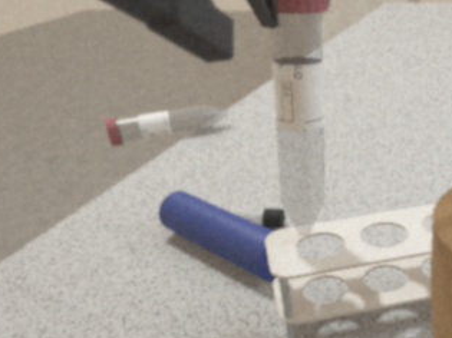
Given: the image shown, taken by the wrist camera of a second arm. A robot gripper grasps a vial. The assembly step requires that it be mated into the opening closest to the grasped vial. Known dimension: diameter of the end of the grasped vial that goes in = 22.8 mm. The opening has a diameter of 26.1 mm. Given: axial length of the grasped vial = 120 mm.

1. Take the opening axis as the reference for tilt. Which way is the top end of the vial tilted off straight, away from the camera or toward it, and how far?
Away from the camera, 4.9 degrees
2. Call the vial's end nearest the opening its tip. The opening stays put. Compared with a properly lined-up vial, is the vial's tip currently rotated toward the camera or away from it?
The tip is rotated 4.9° toward the camera.
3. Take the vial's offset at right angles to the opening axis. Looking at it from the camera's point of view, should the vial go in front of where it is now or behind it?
front
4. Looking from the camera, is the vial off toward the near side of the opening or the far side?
Far side
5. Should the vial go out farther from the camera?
No
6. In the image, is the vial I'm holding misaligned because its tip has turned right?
No
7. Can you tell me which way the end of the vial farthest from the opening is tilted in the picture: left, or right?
Right
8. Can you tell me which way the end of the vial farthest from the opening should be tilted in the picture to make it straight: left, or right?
Left
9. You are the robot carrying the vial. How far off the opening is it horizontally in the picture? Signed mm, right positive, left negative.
-7.8 mm
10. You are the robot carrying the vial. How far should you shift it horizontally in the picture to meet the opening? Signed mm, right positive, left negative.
+7.8 mm
